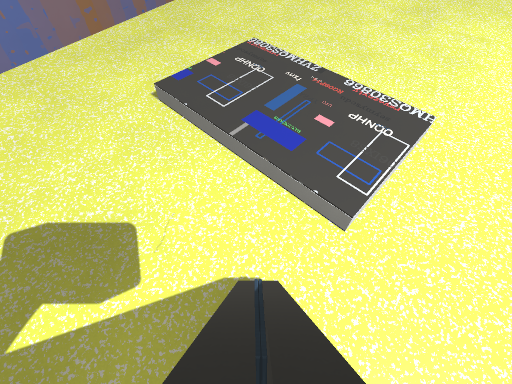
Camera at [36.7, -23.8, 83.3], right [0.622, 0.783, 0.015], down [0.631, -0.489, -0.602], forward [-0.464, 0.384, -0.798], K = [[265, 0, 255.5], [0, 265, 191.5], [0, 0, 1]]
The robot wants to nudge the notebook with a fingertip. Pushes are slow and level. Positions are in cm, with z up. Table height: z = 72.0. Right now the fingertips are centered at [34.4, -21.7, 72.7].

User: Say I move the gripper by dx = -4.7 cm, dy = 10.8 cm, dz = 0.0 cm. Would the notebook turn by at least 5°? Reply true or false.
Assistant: true
